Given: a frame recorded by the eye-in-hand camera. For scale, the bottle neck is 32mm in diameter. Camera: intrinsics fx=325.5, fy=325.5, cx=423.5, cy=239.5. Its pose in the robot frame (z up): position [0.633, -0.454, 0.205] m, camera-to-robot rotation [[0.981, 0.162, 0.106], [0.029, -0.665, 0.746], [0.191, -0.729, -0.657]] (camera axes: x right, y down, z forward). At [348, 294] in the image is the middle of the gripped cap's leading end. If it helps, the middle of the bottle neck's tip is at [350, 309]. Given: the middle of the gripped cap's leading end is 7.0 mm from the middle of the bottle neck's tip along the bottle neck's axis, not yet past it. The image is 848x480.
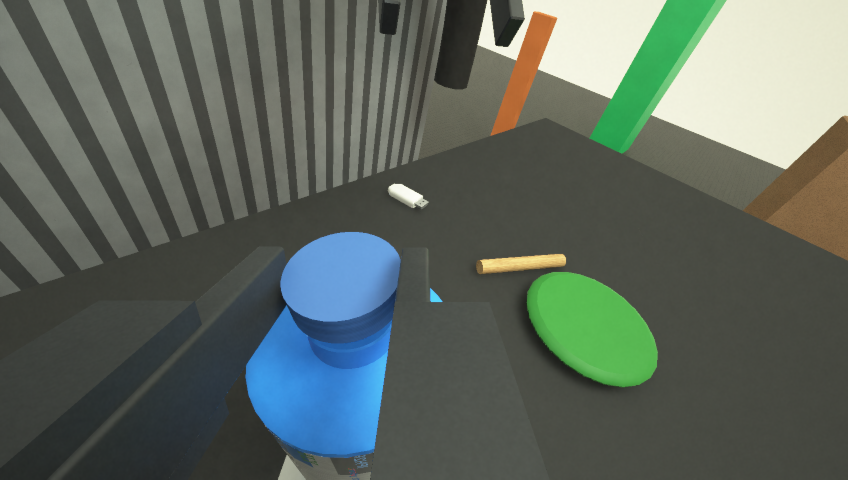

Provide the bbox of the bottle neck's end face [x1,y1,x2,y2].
[304, 276, 395, 349]
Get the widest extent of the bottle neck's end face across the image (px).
92 px
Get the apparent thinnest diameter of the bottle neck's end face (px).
71 px
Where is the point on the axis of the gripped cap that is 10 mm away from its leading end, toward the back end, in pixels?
[343, 274]
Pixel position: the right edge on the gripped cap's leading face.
[401, 281]
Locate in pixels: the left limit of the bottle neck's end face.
[304, 319]
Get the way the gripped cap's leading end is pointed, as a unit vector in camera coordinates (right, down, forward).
[-0.01, 0.74, 0.68]
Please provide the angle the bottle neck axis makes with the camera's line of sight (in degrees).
38 degrees
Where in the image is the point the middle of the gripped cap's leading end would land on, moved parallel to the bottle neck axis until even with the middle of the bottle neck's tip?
[350, 307]
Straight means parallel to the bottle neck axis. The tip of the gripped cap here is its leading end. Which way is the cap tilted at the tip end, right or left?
Right
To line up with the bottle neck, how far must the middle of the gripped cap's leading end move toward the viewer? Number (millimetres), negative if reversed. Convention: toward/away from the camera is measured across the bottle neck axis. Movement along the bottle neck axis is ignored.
1.0
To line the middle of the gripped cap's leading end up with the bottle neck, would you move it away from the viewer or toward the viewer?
Toward
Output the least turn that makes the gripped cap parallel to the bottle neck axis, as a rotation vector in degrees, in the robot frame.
[-1, 2, 0]
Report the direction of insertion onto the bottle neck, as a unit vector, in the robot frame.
[0.16, -0.01, -0.99]
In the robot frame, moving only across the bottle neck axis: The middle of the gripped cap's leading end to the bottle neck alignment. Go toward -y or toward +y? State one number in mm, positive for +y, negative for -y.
-1.0
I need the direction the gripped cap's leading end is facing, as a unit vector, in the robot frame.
[0.18, 0.01, -0.98]
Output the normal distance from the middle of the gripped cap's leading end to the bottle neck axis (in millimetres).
1.0 mm
